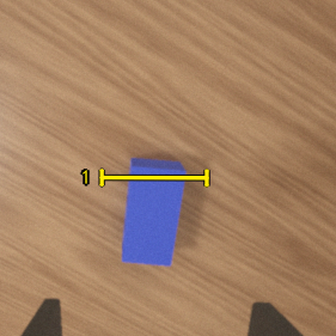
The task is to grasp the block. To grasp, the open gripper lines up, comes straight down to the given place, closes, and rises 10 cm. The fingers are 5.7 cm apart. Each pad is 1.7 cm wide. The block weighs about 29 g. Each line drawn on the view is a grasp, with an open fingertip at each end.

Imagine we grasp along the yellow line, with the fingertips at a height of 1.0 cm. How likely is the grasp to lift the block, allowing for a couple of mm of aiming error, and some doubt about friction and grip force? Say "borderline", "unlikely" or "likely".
likely
